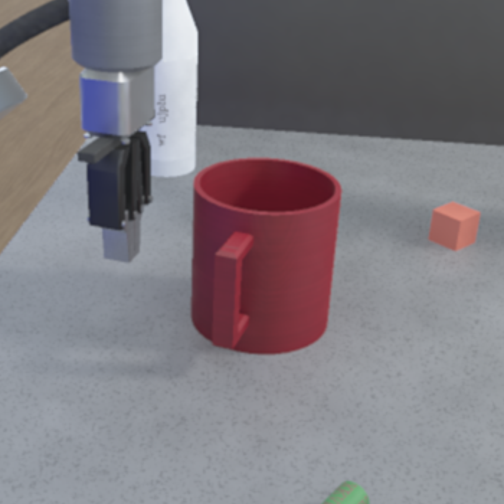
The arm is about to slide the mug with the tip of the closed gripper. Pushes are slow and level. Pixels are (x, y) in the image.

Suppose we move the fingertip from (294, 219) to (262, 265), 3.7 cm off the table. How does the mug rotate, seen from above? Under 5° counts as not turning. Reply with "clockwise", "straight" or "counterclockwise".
straight
